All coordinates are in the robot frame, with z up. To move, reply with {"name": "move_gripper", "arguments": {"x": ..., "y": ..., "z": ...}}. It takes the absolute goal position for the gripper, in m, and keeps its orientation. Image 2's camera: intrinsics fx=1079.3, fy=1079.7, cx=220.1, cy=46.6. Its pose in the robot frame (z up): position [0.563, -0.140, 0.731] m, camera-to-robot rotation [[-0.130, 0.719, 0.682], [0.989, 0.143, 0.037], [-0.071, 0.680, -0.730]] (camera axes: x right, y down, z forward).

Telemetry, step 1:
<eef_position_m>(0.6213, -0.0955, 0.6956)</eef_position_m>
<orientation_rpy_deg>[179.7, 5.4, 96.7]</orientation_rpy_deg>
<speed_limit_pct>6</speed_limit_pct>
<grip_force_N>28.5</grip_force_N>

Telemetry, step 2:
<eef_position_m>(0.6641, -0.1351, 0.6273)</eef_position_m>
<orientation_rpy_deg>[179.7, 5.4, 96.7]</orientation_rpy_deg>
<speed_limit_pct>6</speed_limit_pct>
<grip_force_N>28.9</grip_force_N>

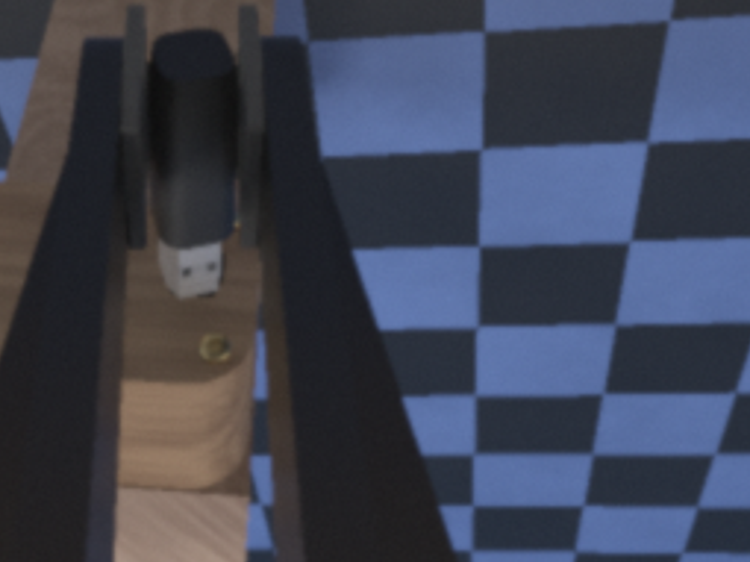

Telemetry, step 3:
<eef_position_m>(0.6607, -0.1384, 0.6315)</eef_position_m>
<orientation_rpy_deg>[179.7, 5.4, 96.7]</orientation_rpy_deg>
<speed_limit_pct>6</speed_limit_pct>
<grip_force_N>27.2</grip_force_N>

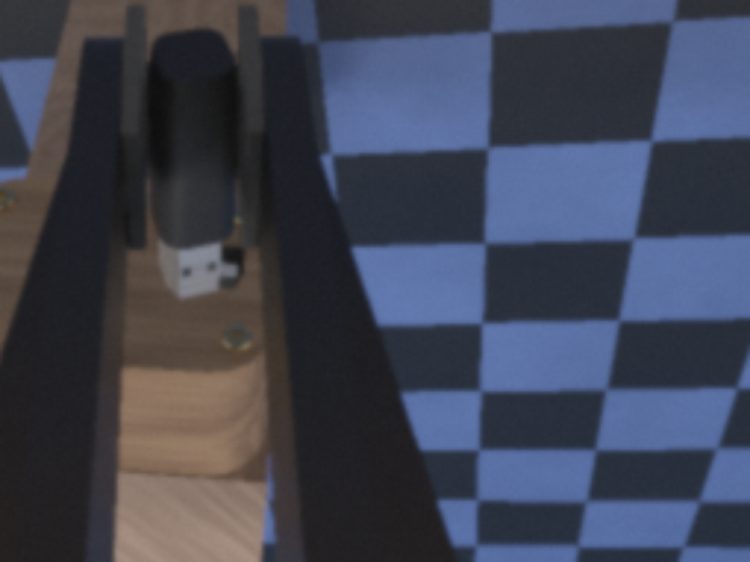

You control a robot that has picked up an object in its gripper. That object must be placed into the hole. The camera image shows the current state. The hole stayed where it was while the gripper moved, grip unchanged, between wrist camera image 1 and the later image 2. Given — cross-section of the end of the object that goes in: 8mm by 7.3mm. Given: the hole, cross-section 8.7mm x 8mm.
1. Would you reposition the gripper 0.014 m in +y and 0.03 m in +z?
{"name": "move_gripper", "arguments": {"x": 0.6607, "y": -0.1244, "z": 0.6615}}
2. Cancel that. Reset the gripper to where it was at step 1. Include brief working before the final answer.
Now at (0.6607, -0.1384, 0.6315)
Move by (-0.0394, 0.0429, 0.0641)
x: 0.6607 - 0.0394 = 0.6213
y: -0.1384 + 0.0429 = -0.0955
z: 0.6315 + 0.0641 = 0.6956
So: {"name": "move_gripper", "arguments": {"x": 0.6213, "y": -0.0955, "z": 0.6956}}
